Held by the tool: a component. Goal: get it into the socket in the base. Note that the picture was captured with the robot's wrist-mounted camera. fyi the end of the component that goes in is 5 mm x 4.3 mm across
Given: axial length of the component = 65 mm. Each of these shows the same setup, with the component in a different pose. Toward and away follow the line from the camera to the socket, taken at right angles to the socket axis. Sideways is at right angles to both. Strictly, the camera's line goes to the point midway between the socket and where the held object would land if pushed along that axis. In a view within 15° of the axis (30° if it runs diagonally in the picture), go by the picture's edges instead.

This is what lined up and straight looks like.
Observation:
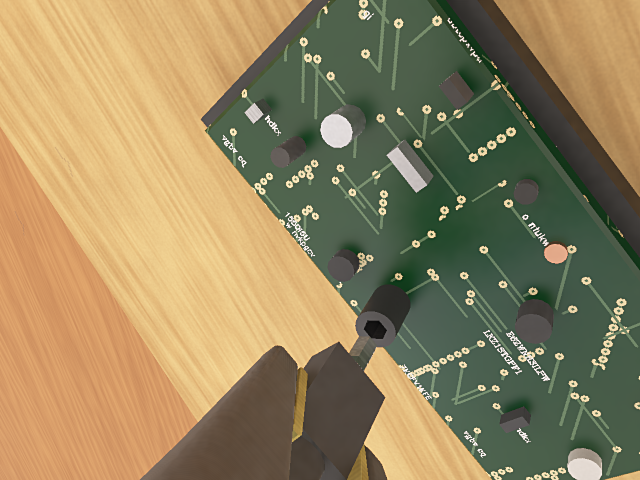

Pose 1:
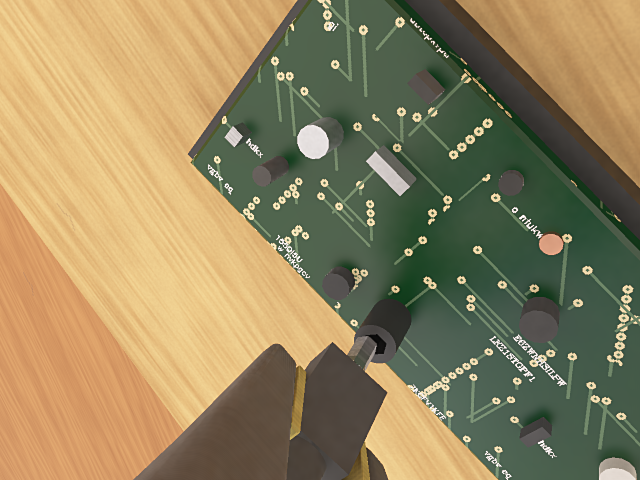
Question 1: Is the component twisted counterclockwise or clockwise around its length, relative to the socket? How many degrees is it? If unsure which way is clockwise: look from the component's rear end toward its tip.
Counterclockwise, 2°
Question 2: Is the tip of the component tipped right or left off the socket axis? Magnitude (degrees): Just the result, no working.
Left, 2°
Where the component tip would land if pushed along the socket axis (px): (367, 343)

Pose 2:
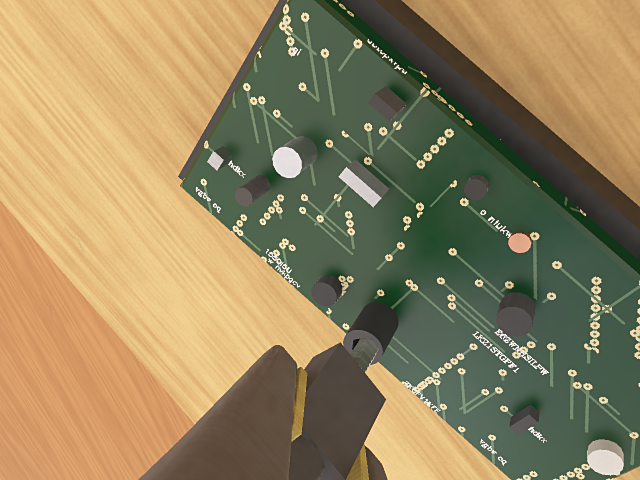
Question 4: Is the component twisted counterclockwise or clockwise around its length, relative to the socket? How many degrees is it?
Clockwise, 12°
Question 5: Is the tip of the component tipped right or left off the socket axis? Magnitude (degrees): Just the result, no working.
Right, 1°
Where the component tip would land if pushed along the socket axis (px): (374, 335)

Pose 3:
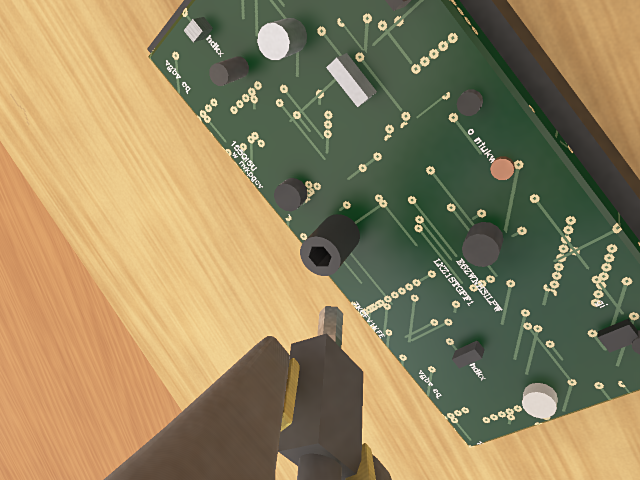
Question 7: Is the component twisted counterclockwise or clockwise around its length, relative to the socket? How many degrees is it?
Clockwise, 17°
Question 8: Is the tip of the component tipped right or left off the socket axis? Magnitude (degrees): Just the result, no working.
Left, 25°
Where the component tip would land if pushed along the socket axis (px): (341, 297)

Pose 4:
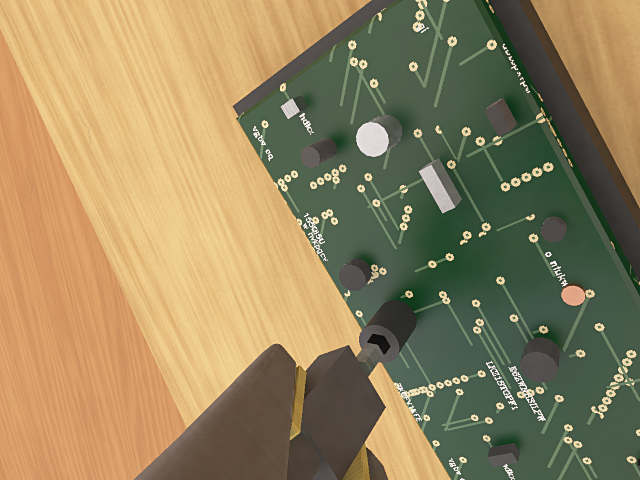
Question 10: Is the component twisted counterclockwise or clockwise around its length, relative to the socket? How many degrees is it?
0°
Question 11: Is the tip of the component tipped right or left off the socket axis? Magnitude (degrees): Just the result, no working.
0°
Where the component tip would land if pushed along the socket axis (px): (378, 344)

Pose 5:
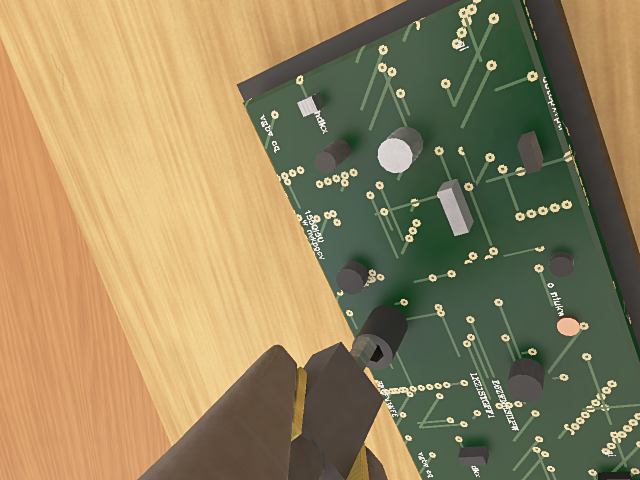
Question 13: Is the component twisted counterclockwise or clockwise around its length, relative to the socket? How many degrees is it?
Counterclockwise, 13°
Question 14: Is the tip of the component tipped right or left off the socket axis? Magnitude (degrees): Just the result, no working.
0°
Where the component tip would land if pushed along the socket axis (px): (370, 337)
